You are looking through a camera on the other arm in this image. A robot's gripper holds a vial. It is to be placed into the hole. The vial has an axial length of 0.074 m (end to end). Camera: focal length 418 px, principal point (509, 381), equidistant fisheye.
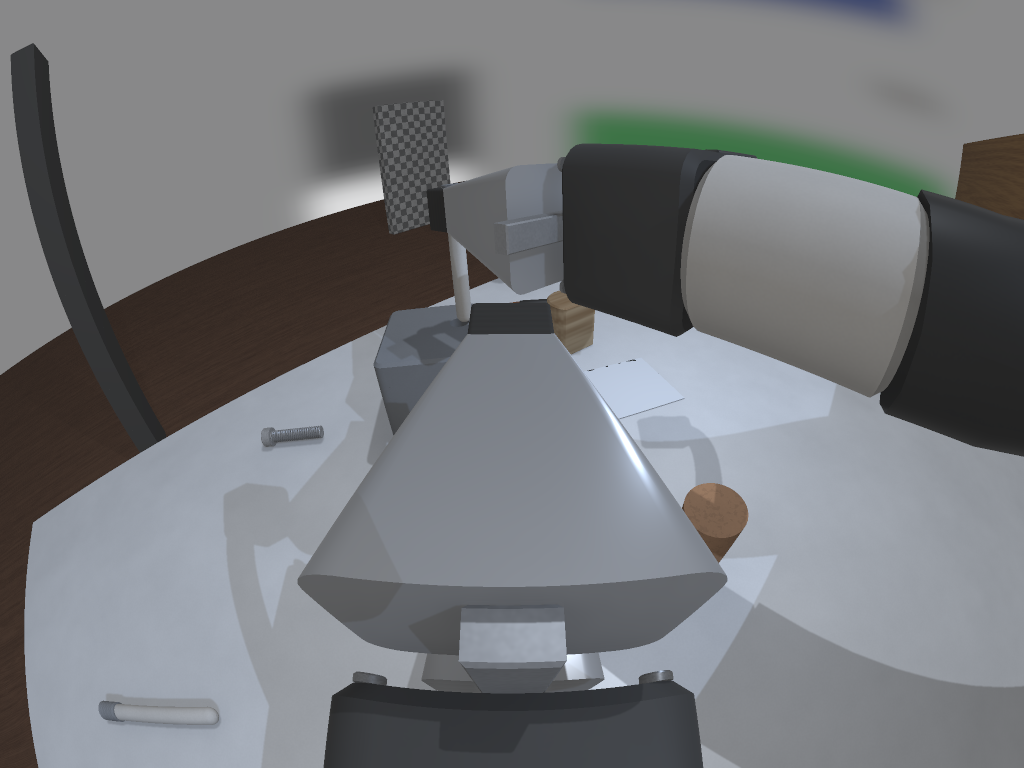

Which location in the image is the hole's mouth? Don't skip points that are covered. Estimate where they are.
(459, 322)
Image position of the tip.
(465, 321)
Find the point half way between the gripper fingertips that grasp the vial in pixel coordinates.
(450, 205)
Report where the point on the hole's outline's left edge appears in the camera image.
(449, 323)
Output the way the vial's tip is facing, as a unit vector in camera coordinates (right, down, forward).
[0.05, 0.85, 0.52]
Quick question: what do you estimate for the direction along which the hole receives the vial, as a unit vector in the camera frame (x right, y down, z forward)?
[0.05, 0.81, 0.58]
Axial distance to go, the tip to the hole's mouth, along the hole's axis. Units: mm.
3.3 mm
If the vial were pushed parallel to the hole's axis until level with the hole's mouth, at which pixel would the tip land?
(465, 326)
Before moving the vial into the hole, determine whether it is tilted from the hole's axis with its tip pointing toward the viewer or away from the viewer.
Toward
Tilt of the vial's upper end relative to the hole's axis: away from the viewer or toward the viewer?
Away
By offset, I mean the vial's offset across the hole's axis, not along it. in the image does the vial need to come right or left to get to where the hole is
left
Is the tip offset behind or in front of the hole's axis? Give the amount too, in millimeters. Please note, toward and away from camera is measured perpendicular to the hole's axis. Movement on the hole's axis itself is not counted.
6.2 mm in front
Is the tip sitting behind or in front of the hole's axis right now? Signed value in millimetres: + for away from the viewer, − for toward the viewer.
-6.2
